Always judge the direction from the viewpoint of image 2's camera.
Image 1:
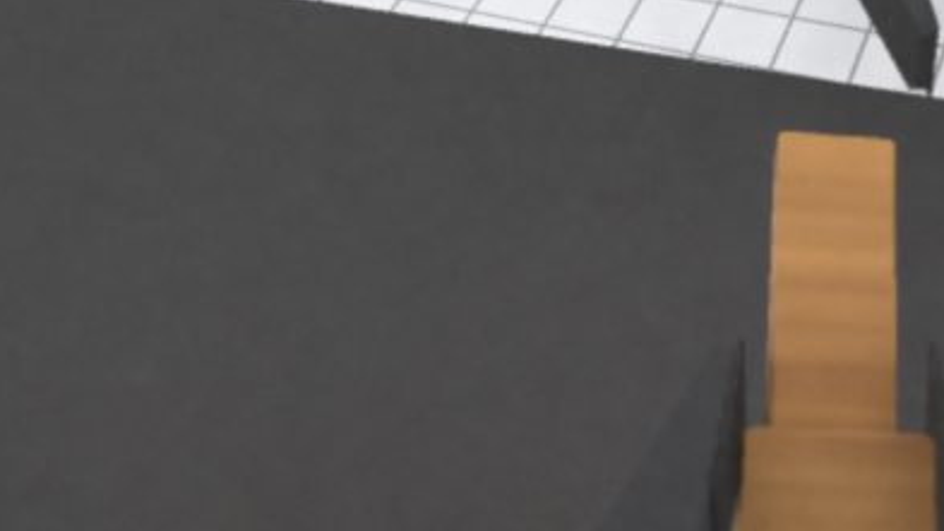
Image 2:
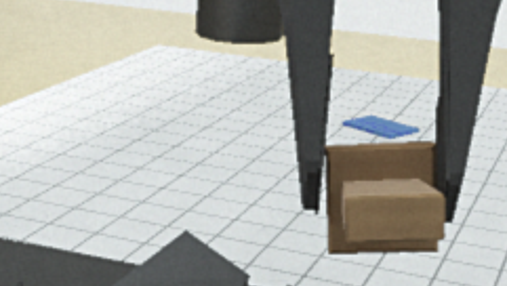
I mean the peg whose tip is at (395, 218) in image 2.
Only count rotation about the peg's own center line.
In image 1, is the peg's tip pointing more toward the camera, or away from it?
Away

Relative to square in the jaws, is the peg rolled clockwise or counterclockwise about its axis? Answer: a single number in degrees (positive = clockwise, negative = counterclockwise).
-7

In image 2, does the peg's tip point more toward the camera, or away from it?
Toward
